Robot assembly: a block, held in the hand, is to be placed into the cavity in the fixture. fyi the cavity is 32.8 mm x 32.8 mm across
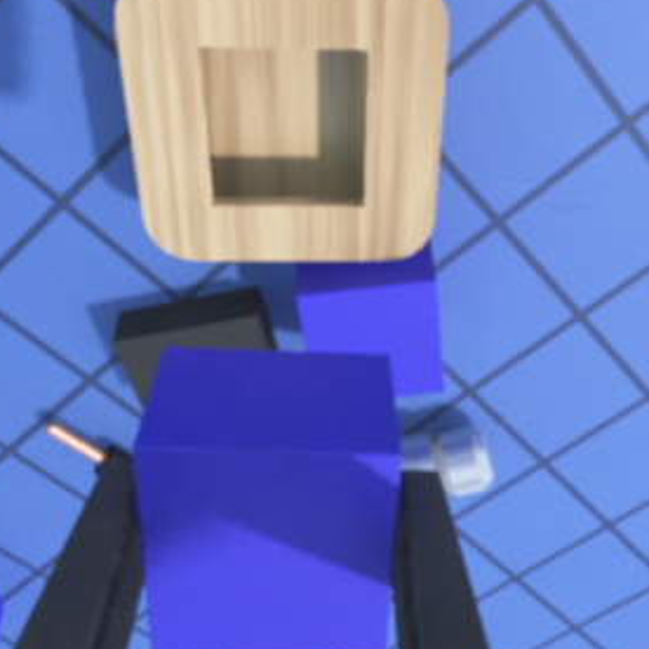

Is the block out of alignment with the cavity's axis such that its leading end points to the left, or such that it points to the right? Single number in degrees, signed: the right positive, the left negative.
1

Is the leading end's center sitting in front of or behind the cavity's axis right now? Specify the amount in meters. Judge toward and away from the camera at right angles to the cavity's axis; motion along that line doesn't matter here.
Behind, 0.007 m

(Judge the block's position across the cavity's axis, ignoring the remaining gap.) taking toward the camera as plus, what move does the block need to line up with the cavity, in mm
+7 mm

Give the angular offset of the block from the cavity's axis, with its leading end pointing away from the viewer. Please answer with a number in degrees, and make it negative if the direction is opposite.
12

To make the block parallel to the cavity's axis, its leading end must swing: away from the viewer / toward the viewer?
Toward

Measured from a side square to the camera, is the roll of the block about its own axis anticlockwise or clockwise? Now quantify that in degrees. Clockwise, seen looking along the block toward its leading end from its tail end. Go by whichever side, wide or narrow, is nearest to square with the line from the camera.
Anticlockwise, 4°

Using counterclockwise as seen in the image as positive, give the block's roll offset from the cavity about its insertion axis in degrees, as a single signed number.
-2

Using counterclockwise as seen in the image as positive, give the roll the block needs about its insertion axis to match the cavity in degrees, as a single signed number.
2

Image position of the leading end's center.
(277, 447)

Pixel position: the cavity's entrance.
(286, 131)

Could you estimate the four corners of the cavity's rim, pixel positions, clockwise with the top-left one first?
(197, 47), (368, 50), (364, 206), (212, 205)

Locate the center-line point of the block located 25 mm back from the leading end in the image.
(270, 542)

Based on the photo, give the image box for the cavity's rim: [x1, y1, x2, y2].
[197, 47, 368, 206]

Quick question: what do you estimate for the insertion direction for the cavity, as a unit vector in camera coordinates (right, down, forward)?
[-0.05, -0.71, 0.70]

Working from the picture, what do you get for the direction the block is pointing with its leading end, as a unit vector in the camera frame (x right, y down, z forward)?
[-0.05, -0.55, 0.83]

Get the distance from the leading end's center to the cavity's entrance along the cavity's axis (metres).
0.090 m

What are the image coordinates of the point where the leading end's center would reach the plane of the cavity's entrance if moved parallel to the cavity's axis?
(287, 165)

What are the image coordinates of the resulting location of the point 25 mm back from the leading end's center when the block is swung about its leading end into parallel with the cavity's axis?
(273, 572)

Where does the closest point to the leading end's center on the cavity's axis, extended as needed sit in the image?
(275, 409)
